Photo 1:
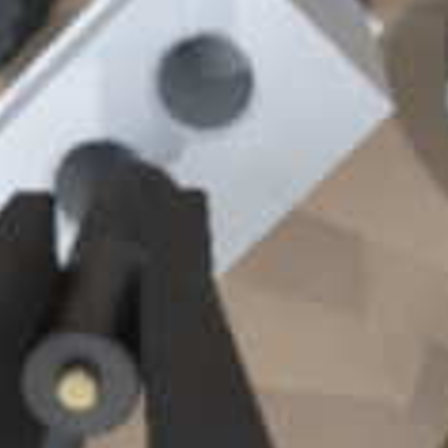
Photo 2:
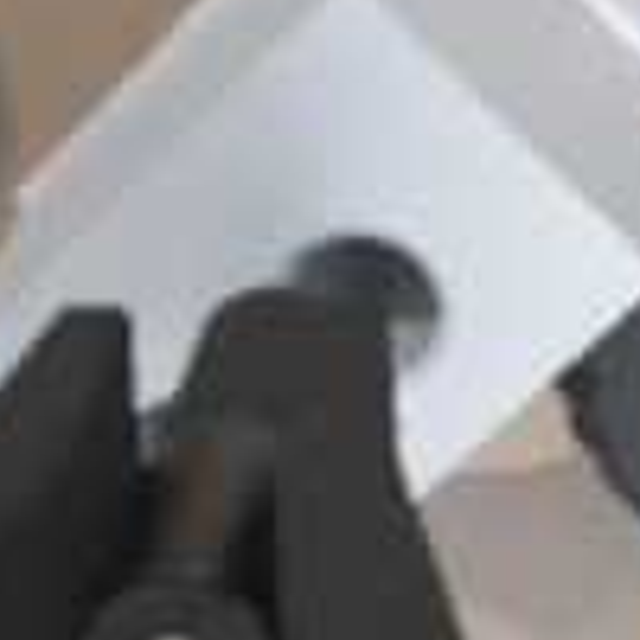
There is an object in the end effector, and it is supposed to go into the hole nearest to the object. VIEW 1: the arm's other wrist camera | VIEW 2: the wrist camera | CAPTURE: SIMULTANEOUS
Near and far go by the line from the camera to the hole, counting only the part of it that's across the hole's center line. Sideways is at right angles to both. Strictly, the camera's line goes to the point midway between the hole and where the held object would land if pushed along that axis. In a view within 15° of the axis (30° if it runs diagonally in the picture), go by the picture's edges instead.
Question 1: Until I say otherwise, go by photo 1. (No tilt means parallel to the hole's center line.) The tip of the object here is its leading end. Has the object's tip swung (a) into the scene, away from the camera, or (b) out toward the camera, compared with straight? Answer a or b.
b

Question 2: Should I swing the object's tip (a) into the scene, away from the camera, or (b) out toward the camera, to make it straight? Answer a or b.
a

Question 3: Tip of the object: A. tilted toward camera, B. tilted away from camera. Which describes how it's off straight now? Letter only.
A

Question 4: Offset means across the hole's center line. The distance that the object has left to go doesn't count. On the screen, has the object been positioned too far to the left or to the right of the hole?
It has been positioned too far to the right.

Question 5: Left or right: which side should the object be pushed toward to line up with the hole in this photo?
left

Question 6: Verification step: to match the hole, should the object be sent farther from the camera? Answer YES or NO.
YES

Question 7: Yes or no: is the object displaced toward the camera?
Yes

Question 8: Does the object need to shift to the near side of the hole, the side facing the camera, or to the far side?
far
